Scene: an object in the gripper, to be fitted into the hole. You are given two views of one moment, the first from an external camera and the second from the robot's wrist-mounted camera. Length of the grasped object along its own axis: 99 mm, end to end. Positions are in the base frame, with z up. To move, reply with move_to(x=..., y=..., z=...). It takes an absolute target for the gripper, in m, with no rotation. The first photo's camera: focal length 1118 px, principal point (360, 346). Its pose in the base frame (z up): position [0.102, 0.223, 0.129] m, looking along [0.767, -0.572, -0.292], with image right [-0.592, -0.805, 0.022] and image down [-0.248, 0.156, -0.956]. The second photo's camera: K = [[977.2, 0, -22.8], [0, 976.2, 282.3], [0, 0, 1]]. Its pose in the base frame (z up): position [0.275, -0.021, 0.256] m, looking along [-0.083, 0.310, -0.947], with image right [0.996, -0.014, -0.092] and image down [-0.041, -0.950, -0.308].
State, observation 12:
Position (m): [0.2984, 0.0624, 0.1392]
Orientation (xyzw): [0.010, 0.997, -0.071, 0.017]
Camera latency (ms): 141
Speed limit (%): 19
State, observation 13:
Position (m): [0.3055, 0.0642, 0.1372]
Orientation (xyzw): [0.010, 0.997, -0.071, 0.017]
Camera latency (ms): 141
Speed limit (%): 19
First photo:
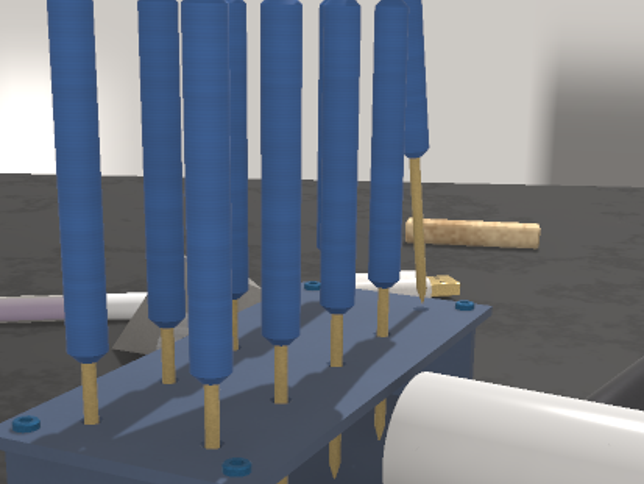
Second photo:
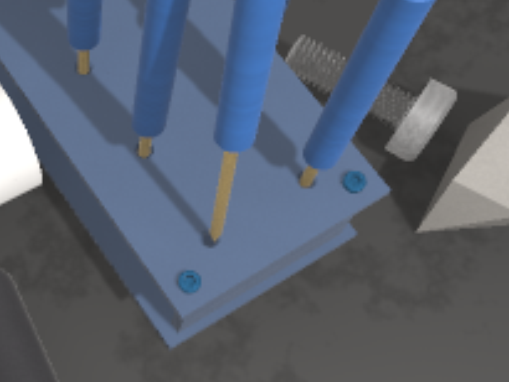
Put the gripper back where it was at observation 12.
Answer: move_to(x=0.2984, y=0.0624, z=0.1392)
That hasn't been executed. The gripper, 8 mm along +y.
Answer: move_to(x=0.3055, y=0.0722, z=0.1372)
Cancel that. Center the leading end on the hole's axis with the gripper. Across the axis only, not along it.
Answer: move_to(x=0.3048, y=0.0652, z=0.1372)
